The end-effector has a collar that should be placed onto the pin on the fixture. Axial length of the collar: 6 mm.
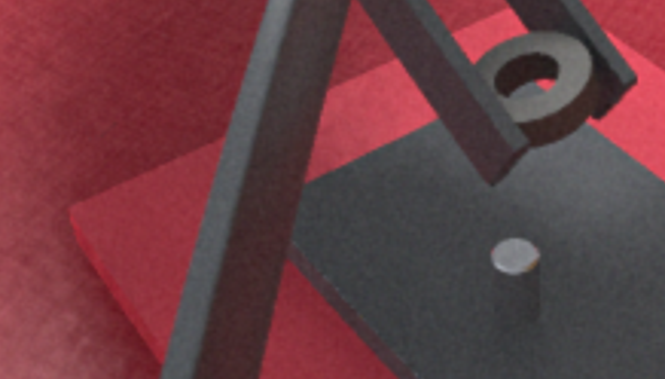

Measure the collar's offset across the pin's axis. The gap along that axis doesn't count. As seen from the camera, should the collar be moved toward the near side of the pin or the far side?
far
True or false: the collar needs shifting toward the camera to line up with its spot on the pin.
False
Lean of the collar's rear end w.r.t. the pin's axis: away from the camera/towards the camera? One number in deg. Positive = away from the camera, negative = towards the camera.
-3
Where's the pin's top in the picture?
[514, 253]
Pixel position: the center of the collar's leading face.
[536, 103]
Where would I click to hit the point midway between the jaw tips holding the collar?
[566, 134]
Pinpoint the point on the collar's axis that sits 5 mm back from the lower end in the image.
[528, 80]
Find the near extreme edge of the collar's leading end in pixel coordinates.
[539, 148]
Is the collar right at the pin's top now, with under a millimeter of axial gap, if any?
no
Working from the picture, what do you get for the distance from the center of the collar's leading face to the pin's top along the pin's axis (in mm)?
39.4 mm
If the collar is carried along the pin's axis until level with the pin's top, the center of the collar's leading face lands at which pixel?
[541, 274]
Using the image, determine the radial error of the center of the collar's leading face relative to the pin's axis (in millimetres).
7.0 mm
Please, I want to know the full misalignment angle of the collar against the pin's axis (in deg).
15°
